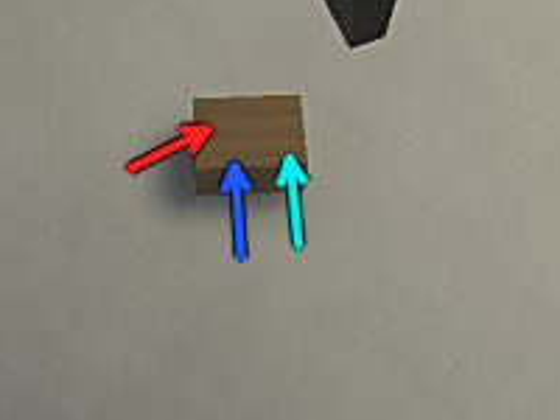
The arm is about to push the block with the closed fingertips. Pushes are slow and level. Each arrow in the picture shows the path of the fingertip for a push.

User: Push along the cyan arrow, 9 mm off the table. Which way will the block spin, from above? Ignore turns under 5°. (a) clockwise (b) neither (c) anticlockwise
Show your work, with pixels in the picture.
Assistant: The push goes from (298, 244) to (289, 159).
In the picture, it goes mostly up.
The center of mass is at (248, 144).
The push's line passes right of the center of mass.
Pushing up, right of the center of mass, turns it counterclockwise.
Answer: c
